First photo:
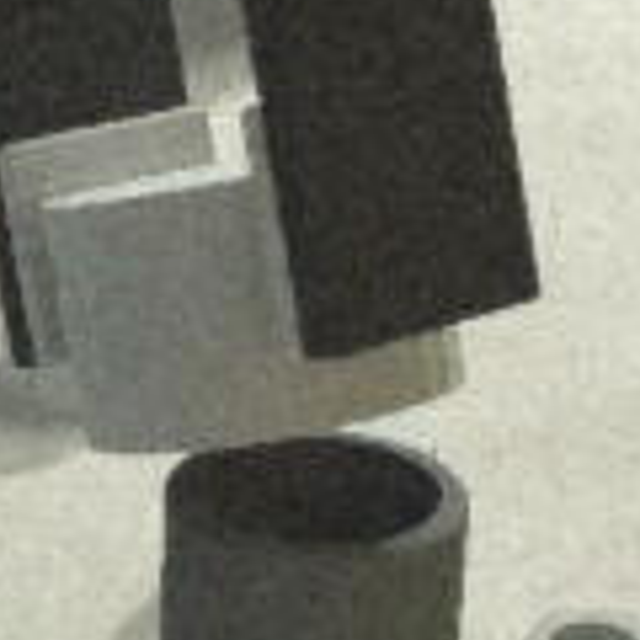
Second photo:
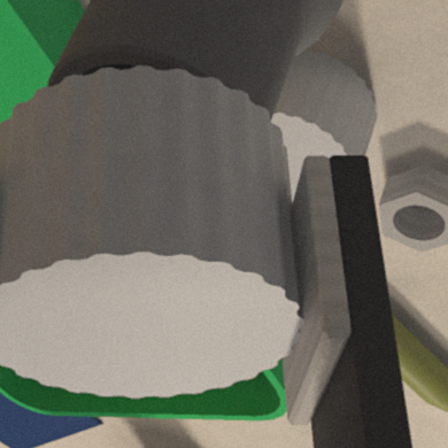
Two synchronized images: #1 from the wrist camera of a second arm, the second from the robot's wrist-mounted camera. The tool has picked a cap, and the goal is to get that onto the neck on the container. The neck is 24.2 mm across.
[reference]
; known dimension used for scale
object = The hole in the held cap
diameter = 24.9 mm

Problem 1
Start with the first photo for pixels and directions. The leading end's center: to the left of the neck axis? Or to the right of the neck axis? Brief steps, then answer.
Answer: Leading end at (276, 410), neck at (315, 488)
Gap along the axis ≈ 7.0 mm
Pushed straight on, it lands at (273, 492)
Its miss has a component of 42.1 px to the left
Scale that way ≈ 12.74 px/mm
Offset = 42.1 / 12.74 = 3.3 mm
Answer: Left

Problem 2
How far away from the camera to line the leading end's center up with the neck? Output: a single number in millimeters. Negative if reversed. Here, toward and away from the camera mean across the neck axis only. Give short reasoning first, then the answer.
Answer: The first photo: leading end at (276, 410), neck at (315, 488)
The second photo: leading end at (138, 167), neck at (148, 132)
Let g be the gap along the axis, d the offset away from the first photo's camera, and s the offset to the right in the first photo
s ≈ -3.3 mm
In the first photo it looks 5.9 mm out along the axis: 0.9 g + 0.43 d = 5.9
In the second photo it looks 0.6 mm across the axis (right is positive): 0.89 d - 0.47 s = 0.6
Solving: g = 7.1 mm, d = -1.1 mm
Answer: 1.1

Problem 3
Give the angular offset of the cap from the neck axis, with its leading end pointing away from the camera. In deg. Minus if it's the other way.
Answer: -15

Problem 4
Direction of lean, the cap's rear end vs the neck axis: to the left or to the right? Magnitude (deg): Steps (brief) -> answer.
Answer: Leading end at (276, 410)
10 mm back along its center line: (253, 284)
If it were straight, that would be at (281, 290)
The difference has a component of 28.4 px to the left
At about 13.12 px/mm, that's 28.4 / 13.12 = 2.2 mm
Its rear end leans asin(2.2 / 10) = 13° that way, so its leading end points to the right
Answer: 13° left
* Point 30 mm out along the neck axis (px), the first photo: (332, 122)
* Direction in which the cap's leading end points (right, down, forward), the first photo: [0.19, 0.97, 0.13]
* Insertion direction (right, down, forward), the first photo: [0.00, 0.91, 0.41]
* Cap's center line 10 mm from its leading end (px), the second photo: (138, 251)
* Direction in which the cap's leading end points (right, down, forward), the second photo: [0.00, -0.87, 0.49]
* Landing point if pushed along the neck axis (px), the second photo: (161, 116)
